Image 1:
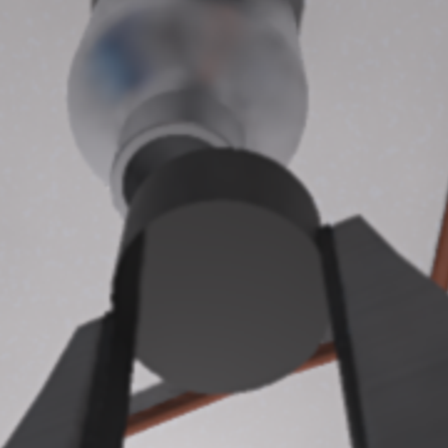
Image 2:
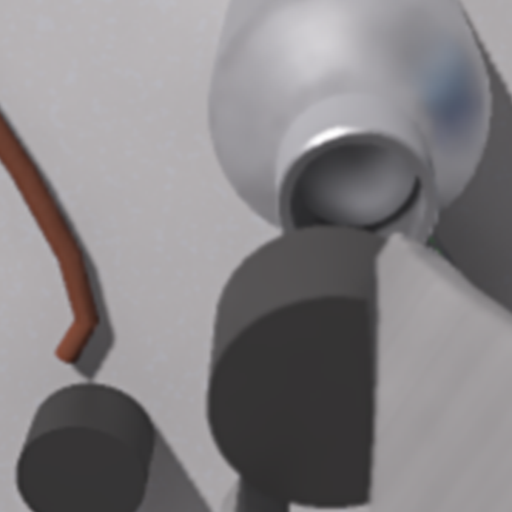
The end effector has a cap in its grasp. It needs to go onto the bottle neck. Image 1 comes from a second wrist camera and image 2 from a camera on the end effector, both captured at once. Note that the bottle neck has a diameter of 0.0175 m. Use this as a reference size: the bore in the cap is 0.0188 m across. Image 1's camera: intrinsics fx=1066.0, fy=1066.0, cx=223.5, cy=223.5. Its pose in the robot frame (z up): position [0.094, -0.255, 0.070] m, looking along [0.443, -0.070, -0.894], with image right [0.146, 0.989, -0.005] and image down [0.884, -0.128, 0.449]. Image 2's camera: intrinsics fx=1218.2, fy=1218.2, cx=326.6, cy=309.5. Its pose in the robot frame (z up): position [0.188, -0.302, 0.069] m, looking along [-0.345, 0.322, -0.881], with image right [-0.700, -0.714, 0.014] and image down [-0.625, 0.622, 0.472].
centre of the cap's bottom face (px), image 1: (223, 238)
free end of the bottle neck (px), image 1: (179, 187)
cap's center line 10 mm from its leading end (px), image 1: (221, 282)
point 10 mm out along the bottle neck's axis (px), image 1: (175, 223)
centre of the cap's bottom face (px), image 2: (328, 327)
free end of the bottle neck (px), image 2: (357, 206)
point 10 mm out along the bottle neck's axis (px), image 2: (361, 246)
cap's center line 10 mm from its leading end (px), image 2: (331, 383)
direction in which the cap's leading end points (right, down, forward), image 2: [-0.03, -0.48, 0.88]
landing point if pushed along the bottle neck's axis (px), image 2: (326, 248)
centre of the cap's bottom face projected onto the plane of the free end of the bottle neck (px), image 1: (223, 172)
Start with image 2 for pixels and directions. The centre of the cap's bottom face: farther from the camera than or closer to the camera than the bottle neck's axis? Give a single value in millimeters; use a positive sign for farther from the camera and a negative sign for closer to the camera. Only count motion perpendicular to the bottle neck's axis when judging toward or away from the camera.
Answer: 4.7
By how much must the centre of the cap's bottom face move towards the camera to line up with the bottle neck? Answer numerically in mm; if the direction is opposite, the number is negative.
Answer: 4.7
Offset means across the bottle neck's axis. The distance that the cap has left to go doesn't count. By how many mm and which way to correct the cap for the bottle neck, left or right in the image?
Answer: 3.6 mm right
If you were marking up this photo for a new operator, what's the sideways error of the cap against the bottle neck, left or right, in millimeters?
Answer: Left, 3.6 mm
